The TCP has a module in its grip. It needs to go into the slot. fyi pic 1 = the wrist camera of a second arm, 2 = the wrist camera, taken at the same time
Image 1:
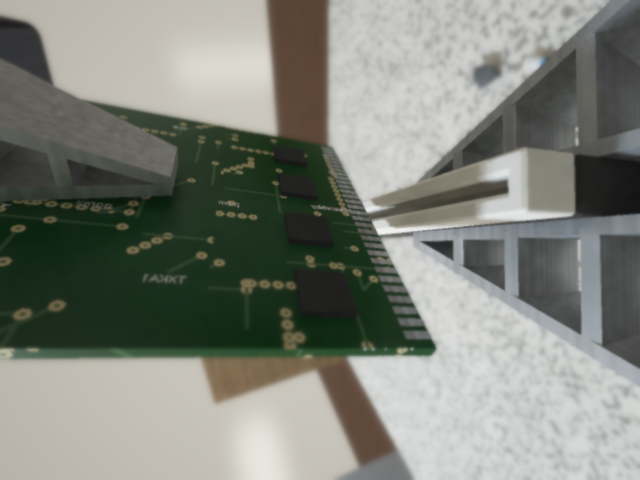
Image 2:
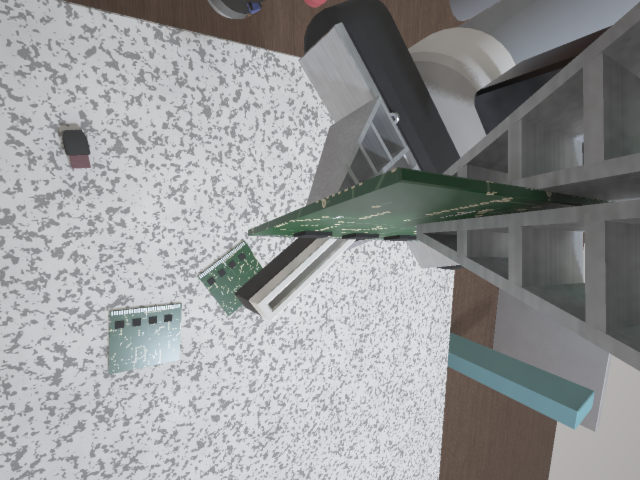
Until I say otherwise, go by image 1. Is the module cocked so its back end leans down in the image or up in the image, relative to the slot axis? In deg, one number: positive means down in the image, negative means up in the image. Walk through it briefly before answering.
Leading end at [365, 213]
30 mm back along its center line: [205, 193]
If it were straight, that would be at [204, 207]
The difference has a component of 14.4 px up in the image
At about 5.89 px/mm, that's 14.4 / 5.89 = 2.4 mm
Its back end leans asin(2.4 / 30) = 5° that way, so its leading end points down in the image
Answer: -5
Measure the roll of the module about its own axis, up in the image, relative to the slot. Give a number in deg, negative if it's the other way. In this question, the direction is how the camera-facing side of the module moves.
-40
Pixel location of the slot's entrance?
[373, 213]
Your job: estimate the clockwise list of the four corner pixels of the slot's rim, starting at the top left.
[325, 221], [499, 175], [499, 194], [325, 228]
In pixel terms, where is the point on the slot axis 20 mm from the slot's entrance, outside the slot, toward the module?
[273, 209]
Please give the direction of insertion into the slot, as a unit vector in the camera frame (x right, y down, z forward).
[0.95, 0.01, 0.30]
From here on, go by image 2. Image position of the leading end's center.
[348, 236]
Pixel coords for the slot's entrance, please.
[345, 236]
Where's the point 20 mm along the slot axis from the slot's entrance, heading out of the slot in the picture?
[387, 234]
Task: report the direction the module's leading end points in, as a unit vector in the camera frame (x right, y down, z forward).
[-0.45, 0.08, 0.89]
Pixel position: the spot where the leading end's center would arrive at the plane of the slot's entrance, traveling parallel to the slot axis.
[345, 236]
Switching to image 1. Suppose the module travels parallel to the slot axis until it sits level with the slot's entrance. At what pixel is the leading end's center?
[374, 214]
